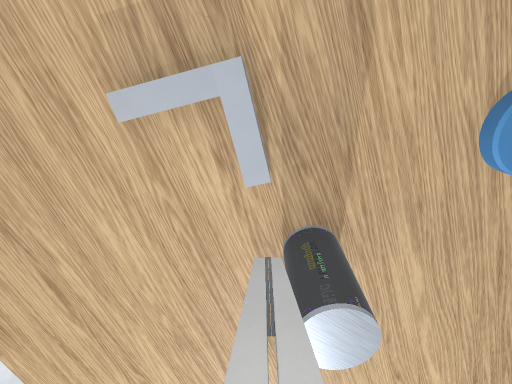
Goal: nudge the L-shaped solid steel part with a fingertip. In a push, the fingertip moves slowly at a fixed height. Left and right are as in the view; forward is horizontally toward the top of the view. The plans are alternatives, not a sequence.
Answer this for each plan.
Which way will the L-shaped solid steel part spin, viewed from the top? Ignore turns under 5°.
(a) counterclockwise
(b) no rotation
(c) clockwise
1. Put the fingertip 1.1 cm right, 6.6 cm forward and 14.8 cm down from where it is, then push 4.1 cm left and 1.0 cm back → b
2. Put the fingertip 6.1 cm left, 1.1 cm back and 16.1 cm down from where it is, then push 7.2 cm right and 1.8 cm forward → a
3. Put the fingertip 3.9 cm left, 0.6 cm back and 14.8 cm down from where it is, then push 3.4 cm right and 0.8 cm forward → a
